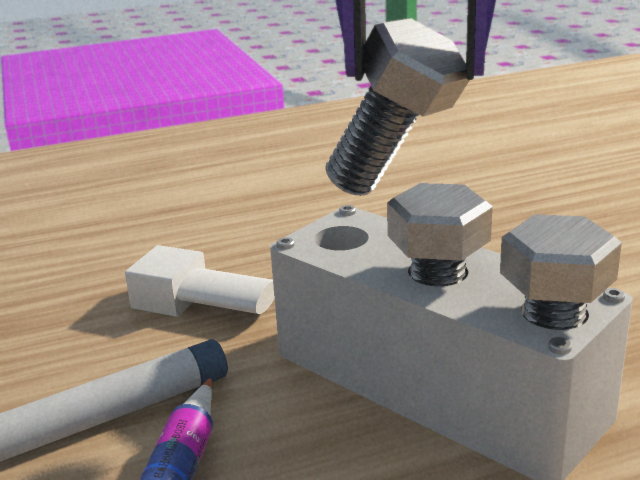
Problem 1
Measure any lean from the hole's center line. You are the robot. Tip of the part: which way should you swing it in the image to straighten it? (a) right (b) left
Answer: a
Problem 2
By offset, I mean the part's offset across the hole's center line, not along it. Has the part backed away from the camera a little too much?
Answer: No
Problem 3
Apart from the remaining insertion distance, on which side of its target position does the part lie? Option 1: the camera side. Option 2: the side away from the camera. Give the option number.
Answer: 1
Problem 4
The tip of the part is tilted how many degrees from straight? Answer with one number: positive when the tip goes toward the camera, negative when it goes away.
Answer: -16°
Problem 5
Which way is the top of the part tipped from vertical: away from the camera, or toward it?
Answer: toward
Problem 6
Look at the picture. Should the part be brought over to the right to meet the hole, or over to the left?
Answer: left
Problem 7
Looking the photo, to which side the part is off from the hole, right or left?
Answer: Right
